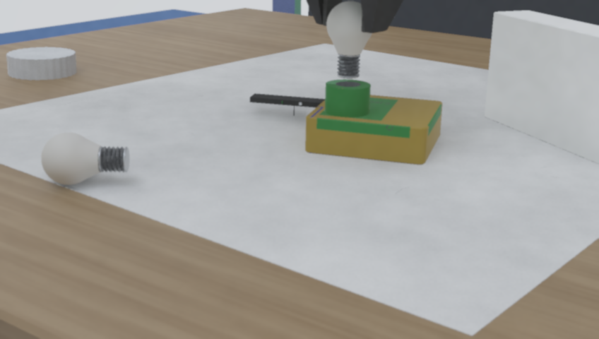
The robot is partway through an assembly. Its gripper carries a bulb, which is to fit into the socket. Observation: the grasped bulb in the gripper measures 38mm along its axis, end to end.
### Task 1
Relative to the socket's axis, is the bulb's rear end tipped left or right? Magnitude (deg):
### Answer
0°
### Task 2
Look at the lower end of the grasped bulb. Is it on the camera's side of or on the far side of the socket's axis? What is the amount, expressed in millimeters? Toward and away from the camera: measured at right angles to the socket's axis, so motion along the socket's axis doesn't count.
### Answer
Unclear from this view: probably between 6.0 mm to the camera's side and 5.0 mm to the far side. A closer look or another angle would help.
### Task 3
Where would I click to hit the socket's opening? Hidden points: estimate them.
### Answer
[348, 84]
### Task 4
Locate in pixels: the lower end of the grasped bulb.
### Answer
[348, 76]
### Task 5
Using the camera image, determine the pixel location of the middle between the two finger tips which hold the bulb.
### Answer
[350, 27]
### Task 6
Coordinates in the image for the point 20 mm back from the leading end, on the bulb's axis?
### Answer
[349, 37]
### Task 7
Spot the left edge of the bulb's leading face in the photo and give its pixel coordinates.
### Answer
[336, 75]
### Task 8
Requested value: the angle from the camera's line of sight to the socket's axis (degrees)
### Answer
77
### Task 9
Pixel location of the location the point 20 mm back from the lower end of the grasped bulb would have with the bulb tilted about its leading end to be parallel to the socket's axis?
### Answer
[349, 37]
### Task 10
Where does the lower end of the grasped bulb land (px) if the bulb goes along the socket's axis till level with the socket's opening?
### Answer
[347, 84]
